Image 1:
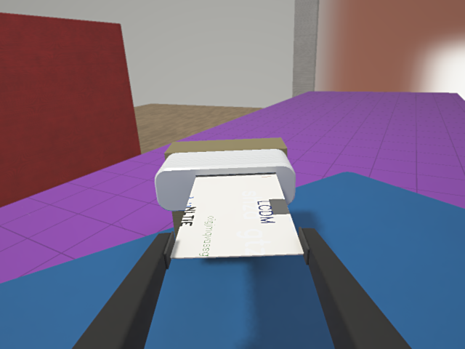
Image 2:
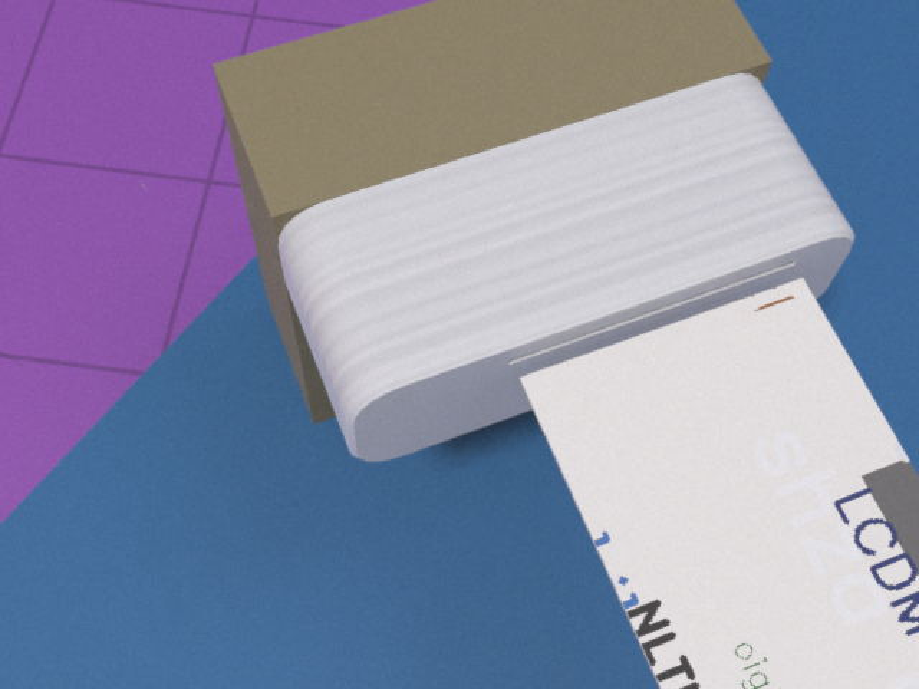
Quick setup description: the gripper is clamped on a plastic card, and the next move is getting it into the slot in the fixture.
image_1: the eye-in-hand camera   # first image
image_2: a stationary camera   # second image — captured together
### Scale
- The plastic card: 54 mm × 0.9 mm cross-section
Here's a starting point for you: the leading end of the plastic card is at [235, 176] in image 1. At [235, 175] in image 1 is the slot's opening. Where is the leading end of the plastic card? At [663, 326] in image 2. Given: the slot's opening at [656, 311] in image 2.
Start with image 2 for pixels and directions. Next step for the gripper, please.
It's lined up and straight, so slide it straight in.
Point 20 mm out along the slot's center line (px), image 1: [236, 186]
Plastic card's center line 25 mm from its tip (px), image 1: [236, 192]
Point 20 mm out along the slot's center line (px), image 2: [708, 410]
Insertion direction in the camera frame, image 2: [-0.37, -0.84, 0.40]
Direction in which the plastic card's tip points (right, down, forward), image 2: [-0.37, -0.84, 0.39]
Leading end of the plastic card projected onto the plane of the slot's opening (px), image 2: [655, 311]
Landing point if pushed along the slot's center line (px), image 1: [235, 175]
